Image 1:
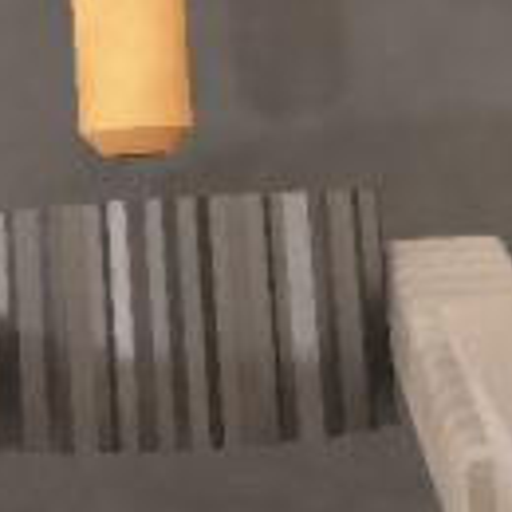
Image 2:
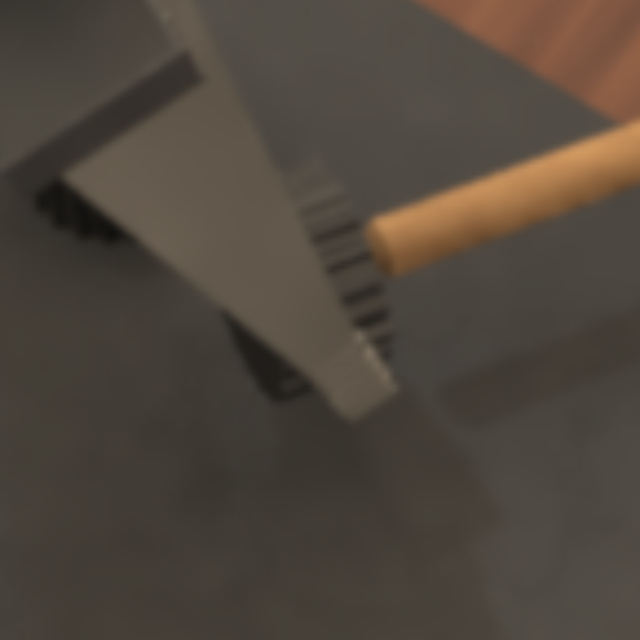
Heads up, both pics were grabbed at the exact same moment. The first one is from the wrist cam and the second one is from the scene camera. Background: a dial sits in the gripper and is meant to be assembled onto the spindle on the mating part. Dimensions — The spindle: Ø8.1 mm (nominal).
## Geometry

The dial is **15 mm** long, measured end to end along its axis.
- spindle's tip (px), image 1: x=137, y=155
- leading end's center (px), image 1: x=177, y=205
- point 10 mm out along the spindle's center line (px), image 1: x=145, y=295
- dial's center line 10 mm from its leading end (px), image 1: x=186, y=351
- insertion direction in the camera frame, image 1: [-0.06, -0.98, 0.19]
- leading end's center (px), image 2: x=349, y=261
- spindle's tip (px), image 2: x=369, y=254
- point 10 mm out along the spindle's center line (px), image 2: x=300, y=280
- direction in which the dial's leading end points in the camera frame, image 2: [0.86, -0.31, 0.40]
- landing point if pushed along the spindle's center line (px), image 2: x=376, y=251
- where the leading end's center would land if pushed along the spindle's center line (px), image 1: x=173, y=150
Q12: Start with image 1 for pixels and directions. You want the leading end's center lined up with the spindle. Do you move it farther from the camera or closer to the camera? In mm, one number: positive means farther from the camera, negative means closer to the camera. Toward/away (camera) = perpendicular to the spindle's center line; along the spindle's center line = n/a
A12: 3.1
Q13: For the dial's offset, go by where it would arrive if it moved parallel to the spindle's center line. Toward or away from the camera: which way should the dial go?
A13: Away from the camera
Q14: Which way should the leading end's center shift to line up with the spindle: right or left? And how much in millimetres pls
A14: 2.7 mm left
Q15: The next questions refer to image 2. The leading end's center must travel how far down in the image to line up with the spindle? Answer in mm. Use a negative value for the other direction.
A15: 0.0
